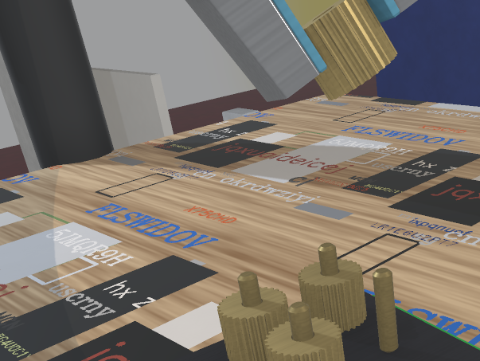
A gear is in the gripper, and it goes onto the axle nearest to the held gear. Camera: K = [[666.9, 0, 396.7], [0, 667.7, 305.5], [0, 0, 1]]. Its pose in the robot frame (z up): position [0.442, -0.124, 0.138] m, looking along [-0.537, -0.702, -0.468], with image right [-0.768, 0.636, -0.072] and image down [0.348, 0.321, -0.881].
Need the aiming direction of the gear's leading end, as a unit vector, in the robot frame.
[-0.38, 0.27, -0.88]
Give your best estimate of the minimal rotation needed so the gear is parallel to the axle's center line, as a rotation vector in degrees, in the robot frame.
[-16, -23, 0]
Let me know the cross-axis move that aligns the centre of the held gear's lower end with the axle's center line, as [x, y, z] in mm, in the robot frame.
[0.2, 1.1, 0.0]
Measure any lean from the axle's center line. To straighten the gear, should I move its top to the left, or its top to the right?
Top to the right
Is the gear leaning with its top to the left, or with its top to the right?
Top to the left
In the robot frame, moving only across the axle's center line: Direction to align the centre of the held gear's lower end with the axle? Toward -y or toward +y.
+y
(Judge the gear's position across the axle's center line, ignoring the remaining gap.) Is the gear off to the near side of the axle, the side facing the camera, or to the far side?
far
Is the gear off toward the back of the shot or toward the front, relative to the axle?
Toward the back
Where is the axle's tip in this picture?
[382, 270]
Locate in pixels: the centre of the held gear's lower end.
[362, 76]
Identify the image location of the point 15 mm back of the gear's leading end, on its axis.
[326, 18]
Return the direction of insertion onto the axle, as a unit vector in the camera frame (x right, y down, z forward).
[0.07, 0.88, 0.47]
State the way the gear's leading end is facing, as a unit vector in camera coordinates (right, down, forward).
[0.53, 0.73, 0.43]
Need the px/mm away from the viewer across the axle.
1.5
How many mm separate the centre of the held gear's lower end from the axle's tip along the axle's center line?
50.3 mm
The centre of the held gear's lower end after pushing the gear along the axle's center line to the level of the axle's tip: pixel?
[380, 269]
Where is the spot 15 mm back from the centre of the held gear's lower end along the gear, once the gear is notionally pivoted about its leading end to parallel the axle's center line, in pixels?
[356, 7]
